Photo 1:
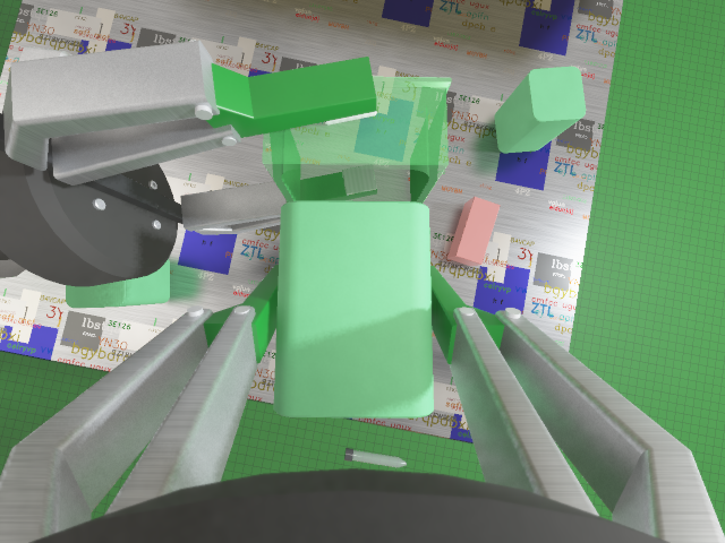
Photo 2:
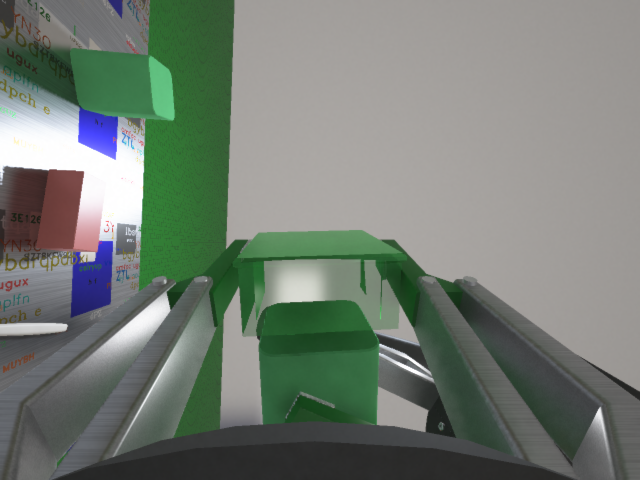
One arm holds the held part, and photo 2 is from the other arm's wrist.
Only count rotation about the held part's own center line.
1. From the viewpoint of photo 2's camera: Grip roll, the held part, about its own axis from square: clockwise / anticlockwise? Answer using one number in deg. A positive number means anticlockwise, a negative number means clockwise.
0
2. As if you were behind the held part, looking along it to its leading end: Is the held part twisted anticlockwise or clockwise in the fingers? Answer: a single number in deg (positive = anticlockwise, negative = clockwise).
0
